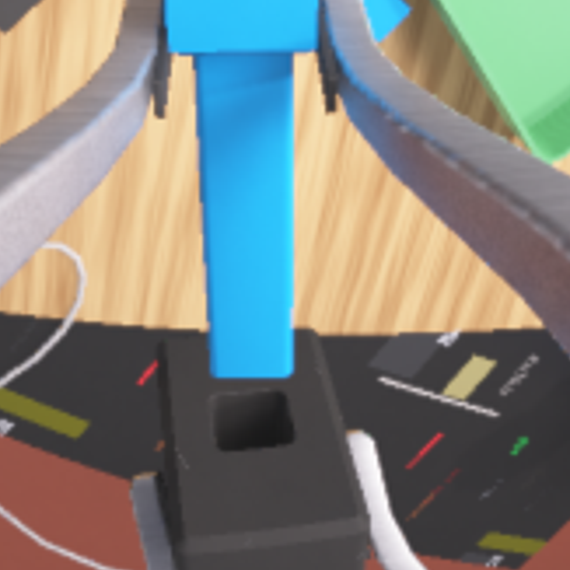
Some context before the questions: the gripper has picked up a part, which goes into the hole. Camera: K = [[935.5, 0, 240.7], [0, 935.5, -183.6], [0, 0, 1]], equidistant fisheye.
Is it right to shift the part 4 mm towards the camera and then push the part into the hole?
Not yet. That move goes the wrong way. Turn the part 8° counterclockwise, as seen from its tail end. Move the part 4 mm away from the camera. Then slide it straight in.
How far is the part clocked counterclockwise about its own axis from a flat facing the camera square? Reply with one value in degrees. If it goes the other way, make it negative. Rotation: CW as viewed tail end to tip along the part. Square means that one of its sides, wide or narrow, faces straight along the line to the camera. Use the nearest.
-1
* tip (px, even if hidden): (251, 351)
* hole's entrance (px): (250, 419)
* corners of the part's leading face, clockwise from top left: (216, 327), (286, 326), (288, 376), (213, 377)
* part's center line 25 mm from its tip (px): (248, 235)
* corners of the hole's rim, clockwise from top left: (208, 395), (283, 388), (295, 442), (216, 451)
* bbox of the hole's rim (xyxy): [208, 388, 295, 451]
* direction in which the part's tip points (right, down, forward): [0.02, 0.97, 0.24]
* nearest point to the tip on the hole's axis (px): (248, 336)
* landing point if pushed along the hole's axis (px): (253, 434)
